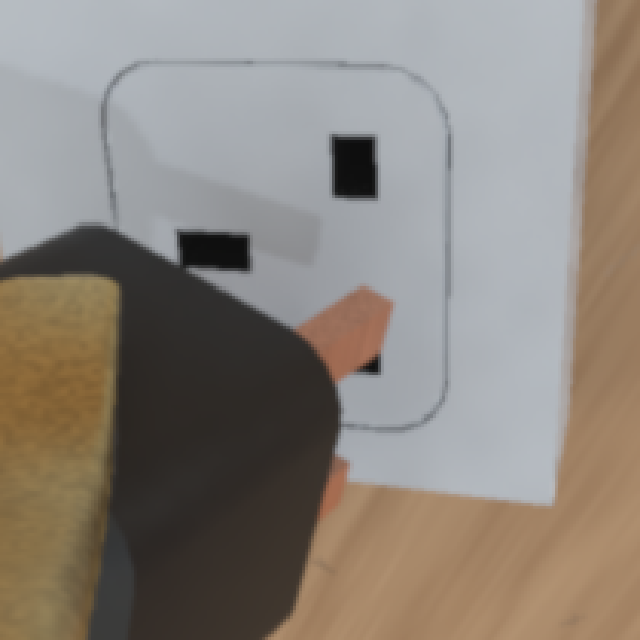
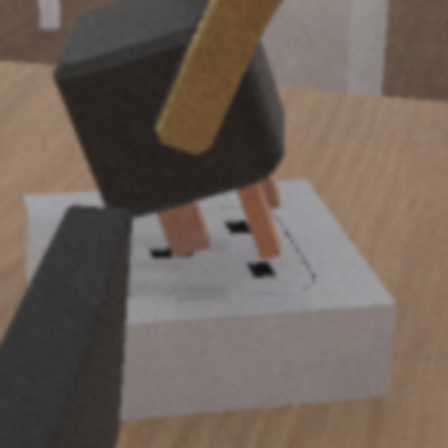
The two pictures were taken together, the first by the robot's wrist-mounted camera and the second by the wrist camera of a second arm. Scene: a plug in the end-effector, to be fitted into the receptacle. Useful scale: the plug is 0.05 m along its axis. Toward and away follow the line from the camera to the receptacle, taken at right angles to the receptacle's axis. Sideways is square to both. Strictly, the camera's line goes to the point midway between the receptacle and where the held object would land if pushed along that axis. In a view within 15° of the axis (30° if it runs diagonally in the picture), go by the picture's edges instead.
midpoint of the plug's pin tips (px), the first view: (284, 358)
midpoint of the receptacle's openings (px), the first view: (275, 255)
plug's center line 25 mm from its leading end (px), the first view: (138, 456)
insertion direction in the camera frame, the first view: [0.32, -0.49, 0.81]
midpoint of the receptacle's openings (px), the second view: (205, 250)
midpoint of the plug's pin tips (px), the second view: (227, 239)
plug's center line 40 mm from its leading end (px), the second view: (163, 61)
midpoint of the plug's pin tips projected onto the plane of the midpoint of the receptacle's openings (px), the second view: (226, 269)
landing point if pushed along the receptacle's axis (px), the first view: (299, 331)
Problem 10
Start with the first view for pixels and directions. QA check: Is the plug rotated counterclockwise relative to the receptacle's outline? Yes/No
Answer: No
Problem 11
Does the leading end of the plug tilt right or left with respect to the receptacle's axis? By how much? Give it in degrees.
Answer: right, 18°
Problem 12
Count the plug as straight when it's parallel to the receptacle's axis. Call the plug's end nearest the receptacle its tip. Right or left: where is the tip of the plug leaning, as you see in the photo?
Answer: right
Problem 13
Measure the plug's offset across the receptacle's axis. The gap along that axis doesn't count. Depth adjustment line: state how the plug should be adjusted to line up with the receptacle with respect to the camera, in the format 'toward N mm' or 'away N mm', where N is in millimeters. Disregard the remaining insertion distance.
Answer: toward 7.1 mm
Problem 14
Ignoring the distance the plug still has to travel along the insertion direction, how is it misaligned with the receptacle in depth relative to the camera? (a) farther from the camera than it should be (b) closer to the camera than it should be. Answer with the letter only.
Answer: a
